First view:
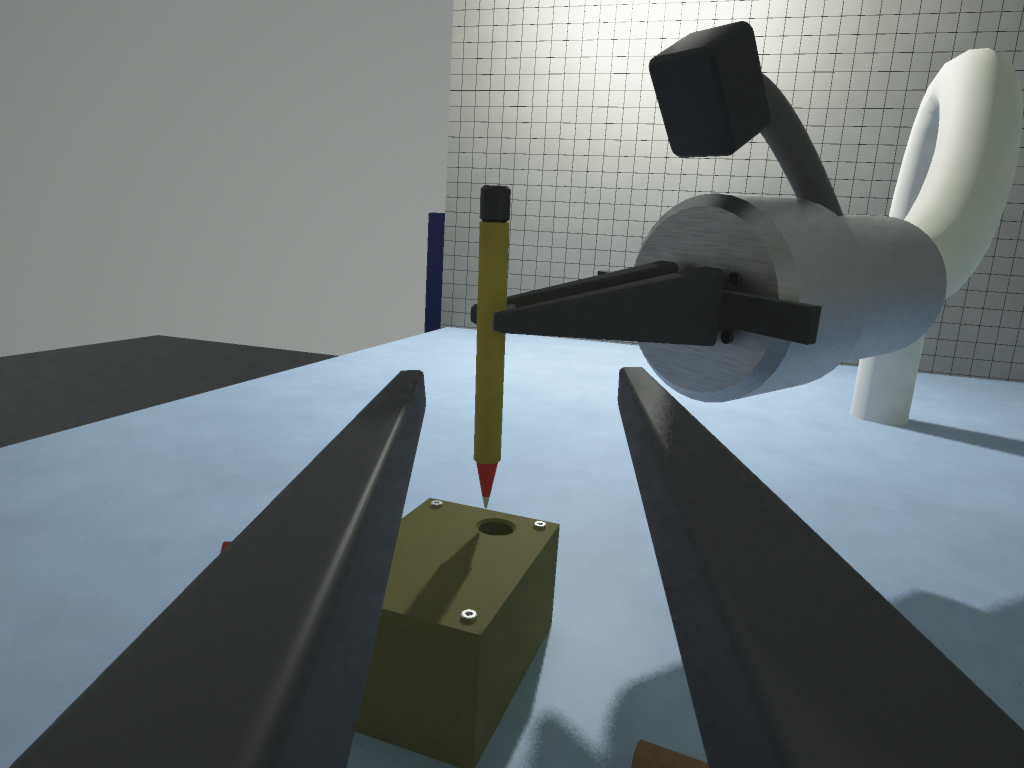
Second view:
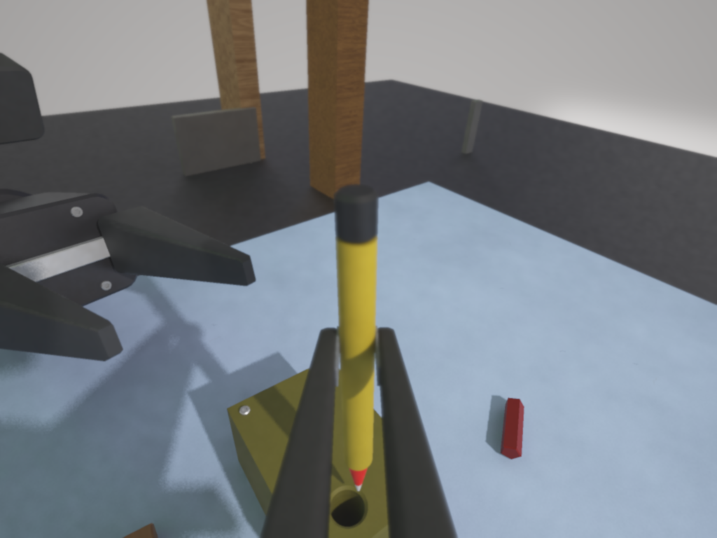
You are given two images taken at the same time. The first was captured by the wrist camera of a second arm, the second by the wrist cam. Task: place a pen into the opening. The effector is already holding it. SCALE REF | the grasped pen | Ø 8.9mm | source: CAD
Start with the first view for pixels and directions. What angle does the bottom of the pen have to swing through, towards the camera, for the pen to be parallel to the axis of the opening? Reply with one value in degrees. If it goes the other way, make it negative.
+4.3
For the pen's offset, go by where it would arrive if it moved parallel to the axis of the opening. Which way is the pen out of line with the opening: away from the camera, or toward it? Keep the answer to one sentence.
It is out of line away from the camera.
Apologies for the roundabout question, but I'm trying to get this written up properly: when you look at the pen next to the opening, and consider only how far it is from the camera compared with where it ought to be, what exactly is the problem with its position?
It's too far from the camera
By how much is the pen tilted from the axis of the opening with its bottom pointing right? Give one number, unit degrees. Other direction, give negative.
+1.3
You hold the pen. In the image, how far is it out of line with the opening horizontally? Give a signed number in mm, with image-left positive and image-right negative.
+3.9 mm
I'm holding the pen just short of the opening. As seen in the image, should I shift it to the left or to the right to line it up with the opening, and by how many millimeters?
To the right, 3.9 mm
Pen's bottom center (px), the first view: (485, 507)
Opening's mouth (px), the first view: (496, 526)
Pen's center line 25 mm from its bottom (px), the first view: (487, 437)
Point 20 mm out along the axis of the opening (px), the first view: (499, 469)
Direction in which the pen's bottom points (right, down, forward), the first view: [-0.04, 0.96, 0.27]
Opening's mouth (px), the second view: (347, 506)
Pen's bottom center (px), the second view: (358, 489)
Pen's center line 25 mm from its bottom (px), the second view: (358, 441)
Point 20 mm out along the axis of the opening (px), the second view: (349, 474)
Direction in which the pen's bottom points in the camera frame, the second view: [0.00, 0.86, 0.51]
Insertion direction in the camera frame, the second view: [-0.05, 0.82, 0.56]
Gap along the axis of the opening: 6.0 mm
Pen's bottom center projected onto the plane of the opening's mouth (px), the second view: (357, 498)
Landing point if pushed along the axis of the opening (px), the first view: (484, 524)
